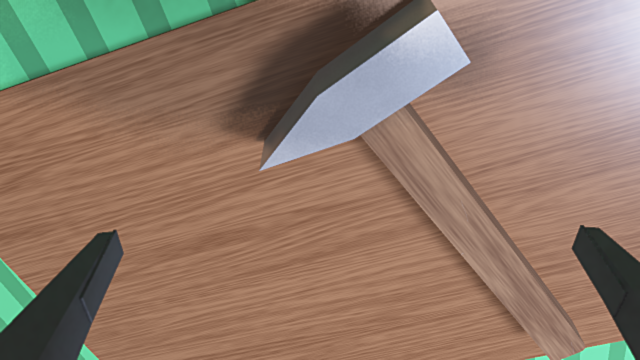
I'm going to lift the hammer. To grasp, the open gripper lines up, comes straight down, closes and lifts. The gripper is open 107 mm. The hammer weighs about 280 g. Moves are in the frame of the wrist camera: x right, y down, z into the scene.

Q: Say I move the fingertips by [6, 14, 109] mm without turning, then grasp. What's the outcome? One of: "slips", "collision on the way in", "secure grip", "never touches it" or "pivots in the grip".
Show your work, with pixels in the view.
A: Open fingertips: [229, 242] and [466, 240]
Their height above the table: 12 mm
Way in: a finger hits the hammer at [467, 251].
Answer: collision on the way in

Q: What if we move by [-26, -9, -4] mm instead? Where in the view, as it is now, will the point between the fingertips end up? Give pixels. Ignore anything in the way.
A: [234, 200]

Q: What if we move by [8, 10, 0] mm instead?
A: [383, 280]

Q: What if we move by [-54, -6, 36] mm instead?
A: [164, 206]

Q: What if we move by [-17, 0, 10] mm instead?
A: [280, 234]

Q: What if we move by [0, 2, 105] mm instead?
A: [334, 216]
